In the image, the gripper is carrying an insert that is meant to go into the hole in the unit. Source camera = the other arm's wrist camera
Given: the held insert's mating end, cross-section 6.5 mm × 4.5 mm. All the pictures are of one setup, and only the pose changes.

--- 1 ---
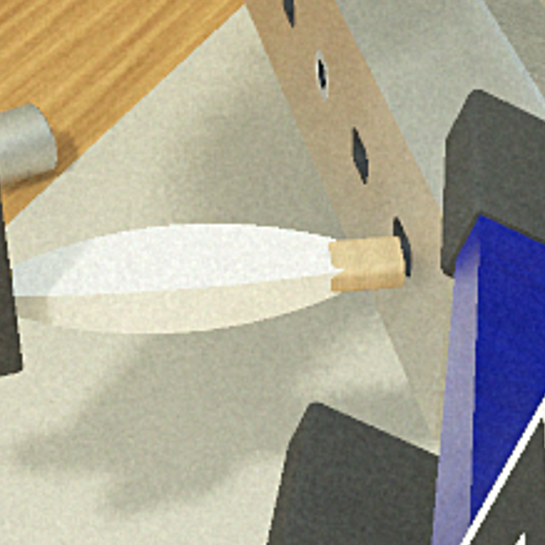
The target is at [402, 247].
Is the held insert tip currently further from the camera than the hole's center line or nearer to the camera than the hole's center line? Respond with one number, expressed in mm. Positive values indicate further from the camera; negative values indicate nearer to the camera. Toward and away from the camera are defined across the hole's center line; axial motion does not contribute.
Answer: -1
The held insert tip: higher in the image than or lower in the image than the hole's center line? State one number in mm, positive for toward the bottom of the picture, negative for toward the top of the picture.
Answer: 2
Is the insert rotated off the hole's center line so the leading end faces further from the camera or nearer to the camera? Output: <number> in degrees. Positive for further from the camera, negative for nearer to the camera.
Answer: -5.7

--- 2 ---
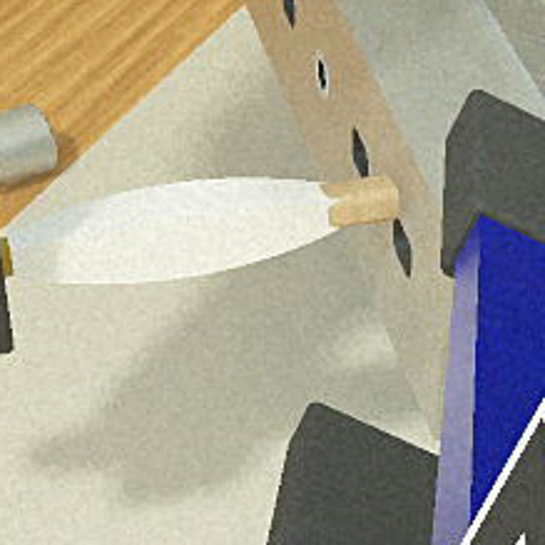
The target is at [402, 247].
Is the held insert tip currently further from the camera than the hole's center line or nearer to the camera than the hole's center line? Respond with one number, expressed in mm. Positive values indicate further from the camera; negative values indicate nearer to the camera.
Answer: 0
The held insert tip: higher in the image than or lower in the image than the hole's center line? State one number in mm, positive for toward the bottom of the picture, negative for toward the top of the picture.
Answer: -7
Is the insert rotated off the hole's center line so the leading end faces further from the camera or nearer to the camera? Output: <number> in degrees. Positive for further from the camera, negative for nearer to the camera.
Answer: -0.1

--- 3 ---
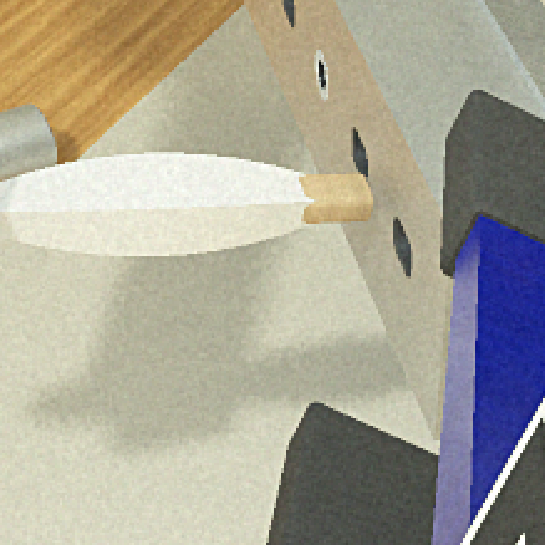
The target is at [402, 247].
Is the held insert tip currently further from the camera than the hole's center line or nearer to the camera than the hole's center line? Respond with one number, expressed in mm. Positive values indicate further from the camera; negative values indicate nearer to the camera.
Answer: 9
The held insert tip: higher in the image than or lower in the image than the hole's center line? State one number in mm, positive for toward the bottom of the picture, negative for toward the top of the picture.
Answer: -7
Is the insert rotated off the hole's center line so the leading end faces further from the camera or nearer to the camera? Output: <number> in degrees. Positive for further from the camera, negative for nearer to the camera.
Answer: 4.7

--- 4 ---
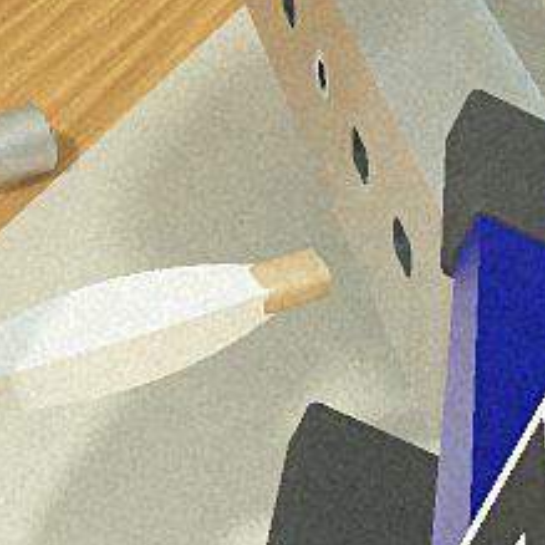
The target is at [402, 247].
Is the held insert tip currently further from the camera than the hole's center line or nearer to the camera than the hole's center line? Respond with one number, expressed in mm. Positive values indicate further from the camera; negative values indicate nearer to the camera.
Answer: 1
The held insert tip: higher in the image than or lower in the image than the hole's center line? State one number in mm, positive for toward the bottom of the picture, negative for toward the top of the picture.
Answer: 2
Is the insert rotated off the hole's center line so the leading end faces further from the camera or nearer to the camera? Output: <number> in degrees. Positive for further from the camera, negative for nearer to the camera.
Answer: 9.7

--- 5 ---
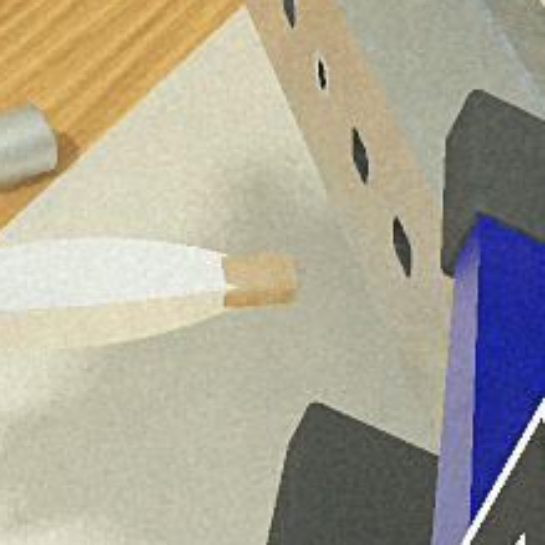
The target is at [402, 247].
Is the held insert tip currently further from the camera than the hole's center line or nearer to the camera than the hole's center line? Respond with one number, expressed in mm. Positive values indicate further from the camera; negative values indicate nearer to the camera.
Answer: 5
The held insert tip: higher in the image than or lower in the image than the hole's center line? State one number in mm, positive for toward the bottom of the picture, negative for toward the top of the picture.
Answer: 2
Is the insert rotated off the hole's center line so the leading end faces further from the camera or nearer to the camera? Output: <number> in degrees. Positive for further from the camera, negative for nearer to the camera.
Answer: 2.9

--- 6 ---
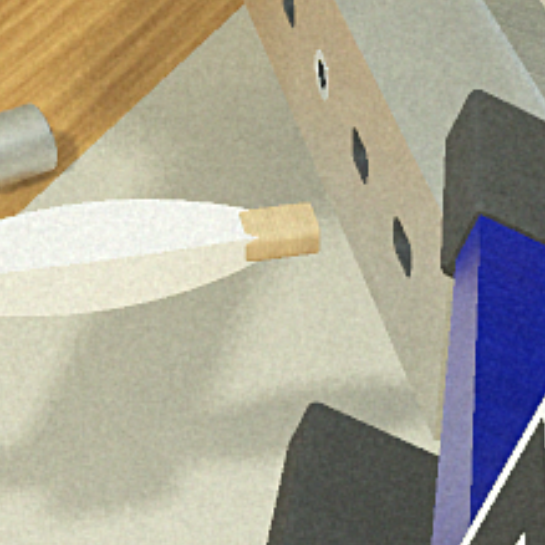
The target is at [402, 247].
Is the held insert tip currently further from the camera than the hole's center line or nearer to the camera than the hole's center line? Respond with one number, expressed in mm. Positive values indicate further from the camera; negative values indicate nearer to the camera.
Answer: -3
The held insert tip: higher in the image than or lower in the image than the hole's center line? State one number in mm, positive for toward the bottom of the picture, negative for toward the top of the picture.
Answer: -4
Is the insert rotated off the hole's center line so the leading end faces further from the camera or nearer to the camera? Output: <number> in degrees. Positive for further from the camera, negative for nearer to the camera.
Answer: -1.7

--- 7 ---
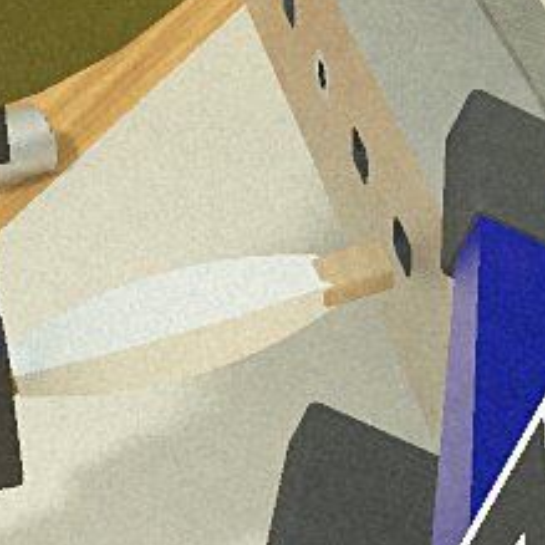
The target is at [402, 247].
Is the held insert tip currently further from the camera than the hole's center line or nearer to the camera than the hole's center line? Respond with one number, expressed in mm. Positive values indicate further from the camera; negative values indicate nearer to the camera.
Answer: 1
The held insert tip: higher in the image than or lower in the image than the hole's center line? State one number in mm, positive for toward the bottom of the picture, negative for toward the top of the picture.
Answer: 2
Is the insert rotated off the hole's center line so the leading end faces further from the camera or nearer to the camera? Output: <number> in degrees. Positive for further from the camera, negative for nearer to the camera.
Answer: -2.2

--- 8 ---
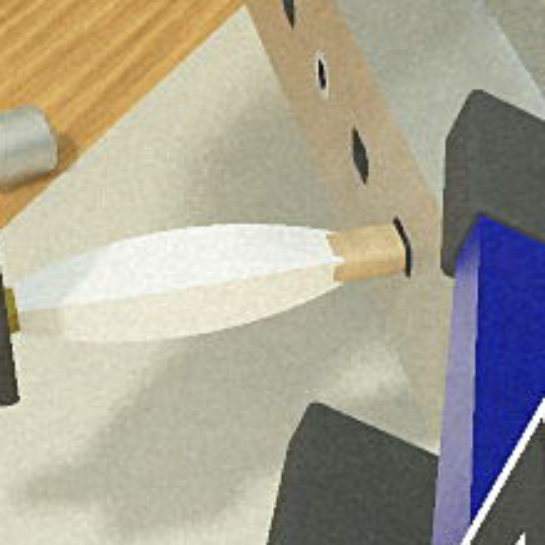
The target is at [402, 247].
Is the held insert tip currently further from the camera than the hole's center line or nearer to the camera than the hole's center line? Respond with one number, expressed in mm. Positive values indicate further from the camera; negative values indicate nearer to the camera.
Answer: 0
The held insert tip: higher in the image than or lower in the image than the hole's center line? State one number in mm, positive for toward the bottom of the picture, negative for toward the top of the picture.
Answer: 0
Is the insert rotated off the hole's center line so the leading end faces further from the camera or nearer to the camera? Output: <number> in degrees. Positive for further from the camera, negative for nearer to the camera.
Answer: 0.0
